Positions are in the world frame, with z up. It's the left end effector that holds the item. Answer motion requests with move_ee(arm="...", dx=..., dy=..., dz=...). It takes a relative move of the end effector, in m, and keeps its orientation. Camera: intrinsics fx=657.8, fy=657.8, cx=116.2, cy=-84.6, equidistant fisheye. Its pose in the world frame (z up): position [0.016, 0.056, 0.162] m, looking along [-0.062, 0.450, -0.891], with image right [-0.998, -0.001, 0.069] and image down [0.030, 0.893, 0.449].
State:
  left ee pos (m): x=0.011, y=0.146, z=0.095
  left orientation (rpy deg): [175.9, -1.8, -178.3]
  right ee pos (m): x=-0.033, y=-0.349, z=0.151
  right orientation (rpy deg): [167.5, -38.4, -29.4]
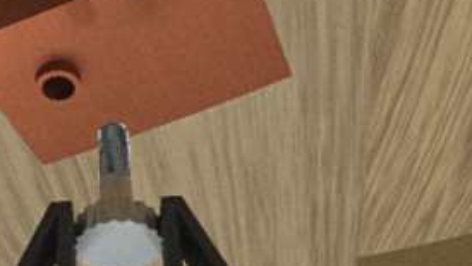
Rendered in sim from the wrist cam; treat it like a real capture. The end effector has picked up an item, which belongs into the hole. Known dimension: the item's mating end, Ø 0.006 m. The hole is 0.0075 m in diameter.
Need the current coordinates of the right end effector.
x=-0.033, y=-0.349, z=0.151
